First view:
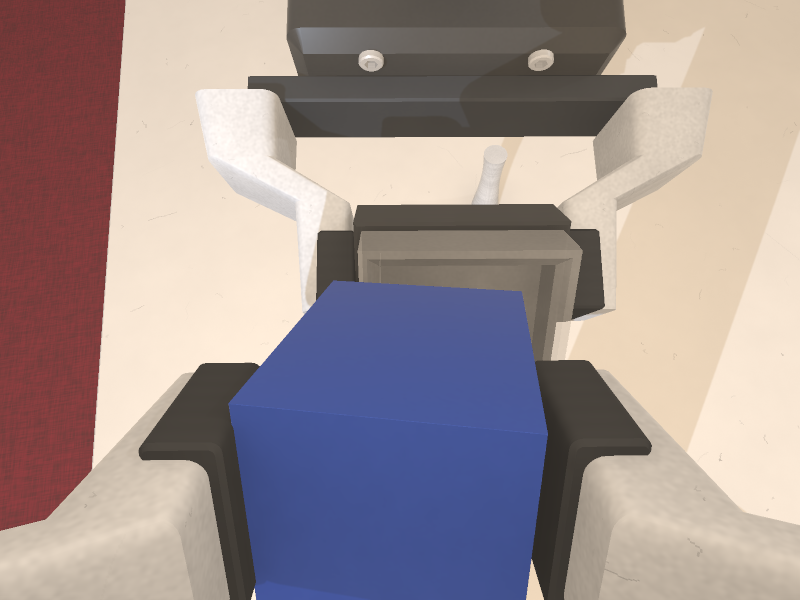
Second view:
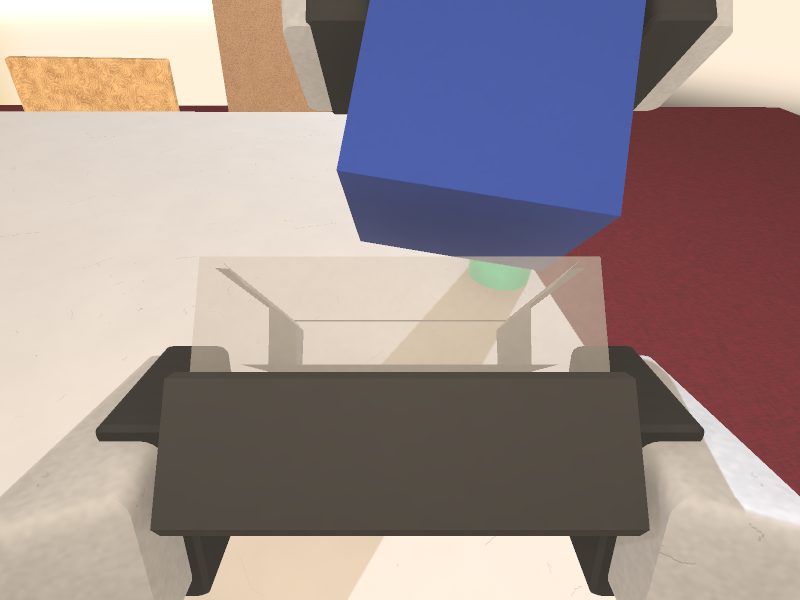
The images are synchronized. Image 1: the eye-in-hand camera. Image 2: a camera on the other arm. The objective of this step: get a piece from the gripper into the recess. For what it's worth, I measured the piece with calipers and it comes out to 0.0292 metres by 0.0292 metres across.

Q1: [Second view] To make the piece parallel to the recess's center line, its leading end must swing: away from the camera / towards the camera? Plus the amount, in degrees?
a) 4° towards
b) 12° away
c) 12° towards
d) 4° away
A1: a
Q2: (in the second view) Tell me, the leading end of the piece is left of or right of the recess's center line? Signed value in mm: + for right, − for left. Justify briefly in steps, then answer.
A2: Leading end at (461, 231), recess at (399, 298)
Gap along the axis ≈ 8.6 mm
Pushed straight in, it lands at (462, 296)
Its miss has a component of 62.8 px right
Scale that way ≈ 7.83 px/mm
Offset = 62.8 / 7.83 = 8.0 mm
Final answer: +8.0
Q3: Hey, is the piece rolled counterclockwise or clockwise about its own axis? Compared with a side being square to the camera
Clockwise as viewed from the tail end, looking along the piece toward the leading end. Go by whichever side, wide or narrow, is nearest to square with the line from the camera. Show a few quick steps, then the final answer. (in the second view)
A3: Across its leading end, its midline runs from (350, 213) to (572, 250)
Square to the camera, that would run from (351, 215) to (575, 248)
So it's rolled about 4° counterclockwise
Final answer: counterclockwise
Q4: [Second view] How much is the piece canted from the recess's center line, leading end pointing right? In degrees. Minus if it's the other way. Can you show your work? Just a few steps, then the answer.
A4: Leading end at (461, 231)
30 mm back along its center line: (494, 23)
If it were straight, that would be at (455, 31)
The difference has a component of 37.3 px right
At about 7.19 px/mm, that's 37.3 / 7.19 = 5.2 mm
Its tail end leans asin(5.2 / 30) = 10° that way, so its leading end points left
Final answer: -10
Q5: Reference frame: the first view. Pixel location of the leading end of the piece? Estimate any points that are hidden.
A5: (423, 368)
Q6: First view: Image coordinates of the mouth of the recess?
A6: (464, 347)
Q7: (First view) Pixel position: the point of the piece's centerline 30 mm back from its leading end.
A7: (391, 501)
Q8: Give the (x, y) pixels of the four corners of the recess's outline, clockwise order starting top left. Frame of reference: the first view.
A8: (379, 270), (559, 269), (538, 414), (382, 415)
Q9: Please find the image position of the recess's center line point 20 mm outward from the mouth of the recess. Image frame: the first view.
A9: (481, 418)
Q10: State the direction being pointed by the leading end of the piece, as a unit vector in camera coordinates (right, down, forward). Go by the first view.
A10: [0.16, -0.36, 0.92]
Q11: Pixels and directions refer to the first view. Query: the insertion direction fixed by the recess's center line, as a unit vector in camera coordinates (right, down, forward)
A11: [-0.01, -0.43, 0.90]
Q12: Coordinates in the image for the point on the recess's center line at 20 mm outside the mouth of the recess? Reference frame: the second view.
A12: (399, 155)
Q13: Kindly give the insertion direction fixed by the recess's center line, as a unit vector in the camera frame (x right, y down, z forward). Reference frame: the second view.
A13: [0.00, 0.98, -0.20]
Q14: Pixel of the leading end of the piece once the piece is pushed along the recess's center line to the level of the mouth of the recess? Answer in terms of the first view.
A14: (420, 342)
